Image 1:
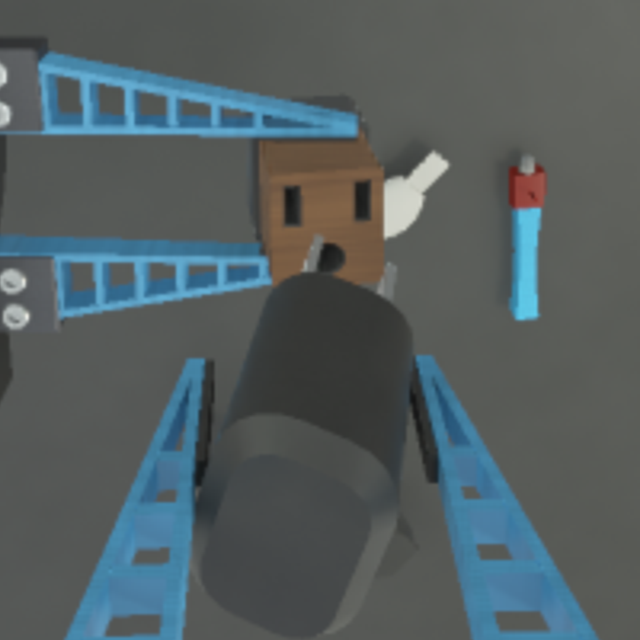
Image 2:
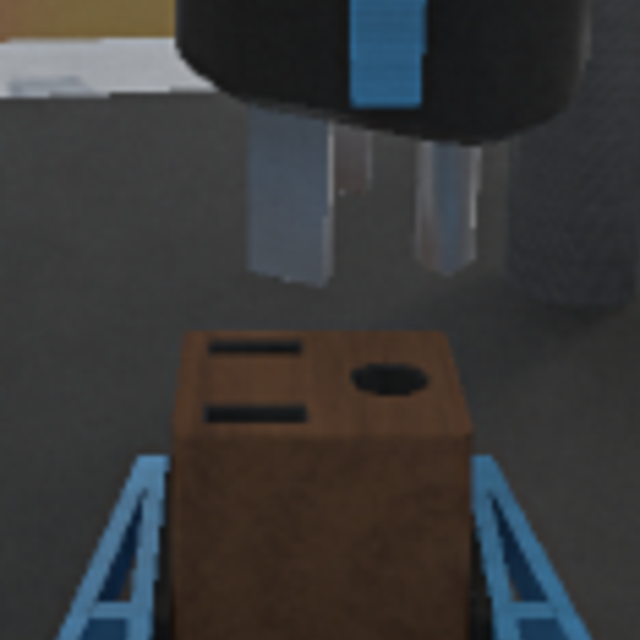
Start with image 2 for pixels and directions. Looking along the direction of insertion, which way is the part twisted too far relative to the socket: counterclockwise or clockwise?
clockwise
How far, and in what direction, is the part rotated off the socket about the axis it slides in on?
18 degrees clockwise
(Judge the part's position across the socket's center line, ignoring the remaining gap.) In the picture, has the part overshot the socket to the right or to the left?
It has overshot to the right.
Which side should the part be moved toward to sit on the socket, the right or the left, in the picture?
left
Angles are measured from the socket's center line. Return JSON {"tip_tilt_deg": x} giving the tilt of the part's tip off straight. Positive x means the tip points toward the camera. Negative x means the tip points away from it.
{"tip_tilt_deg": -19}
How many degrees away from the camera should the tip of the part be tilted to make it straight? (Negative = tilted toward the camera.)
-19°
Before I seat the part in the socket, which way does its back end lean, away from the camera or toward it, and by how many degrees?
Toward the camera, by 19 degrees.
